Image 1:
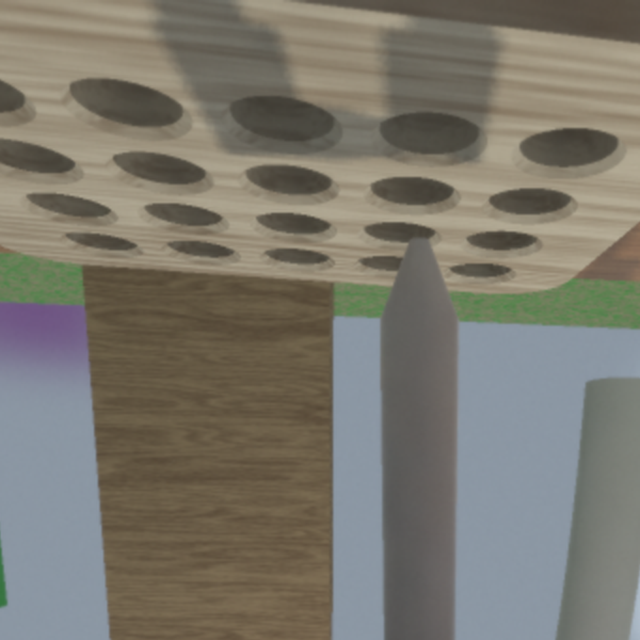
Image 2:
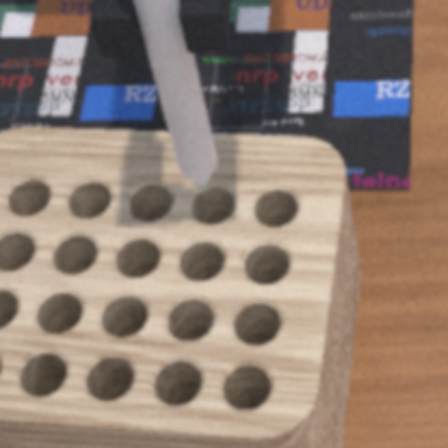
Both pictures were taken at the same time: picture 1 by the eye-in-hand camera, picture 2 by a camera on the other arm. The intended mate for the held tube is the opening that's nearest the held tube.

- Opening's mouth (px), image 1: (429, 141)
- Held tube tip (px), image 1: (419, 241)
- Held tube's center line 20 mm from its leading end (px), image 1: (419, 422)
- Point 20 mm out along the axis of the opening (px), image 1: (423, 334)
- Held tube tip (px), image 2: (202, 181)
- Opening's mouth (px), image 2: (212, 203)
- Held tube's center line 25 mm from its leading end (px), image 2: (187, 122)
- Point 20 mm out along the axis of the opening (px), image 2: (198, 158)
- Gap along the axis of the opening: 10.1 mm
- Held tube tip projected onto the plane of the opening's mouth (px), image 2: (209, 203)
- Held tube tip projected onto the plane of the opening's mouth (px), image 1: (422, 141)
